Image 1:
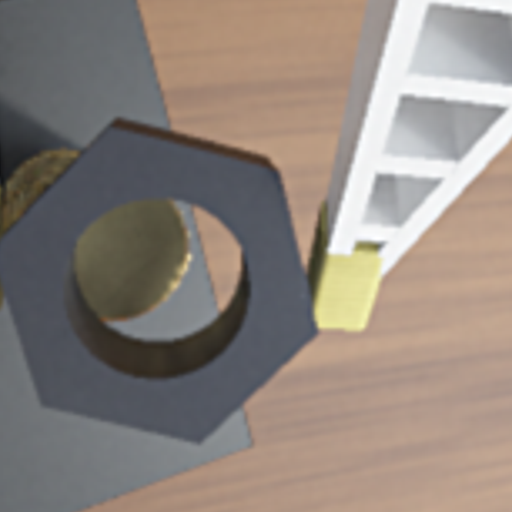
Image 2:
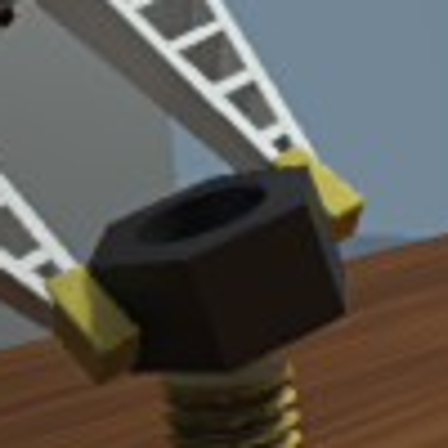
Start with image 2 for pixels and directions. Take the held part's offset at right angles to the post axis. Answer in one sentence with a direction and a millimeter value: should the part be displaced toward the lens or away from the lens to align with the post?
It should be displaced 2.1 mm toward the lens.
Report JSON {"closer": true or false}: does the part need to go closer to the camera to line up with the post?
{"closer": true}
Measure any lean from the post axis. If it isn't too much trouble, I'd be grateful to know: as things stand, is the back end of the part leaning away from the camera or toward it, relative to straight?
Toward
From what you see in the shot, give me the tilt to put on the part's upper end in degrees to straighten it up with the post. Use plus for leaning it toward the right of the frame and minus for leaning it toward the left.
13°
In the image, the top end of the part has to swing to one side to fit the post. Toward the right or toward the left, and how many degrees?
Toward the right, 13°
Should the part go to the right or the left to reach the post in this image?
The left
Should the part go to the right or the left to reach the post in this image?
The left
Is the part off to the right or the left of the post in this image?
The right
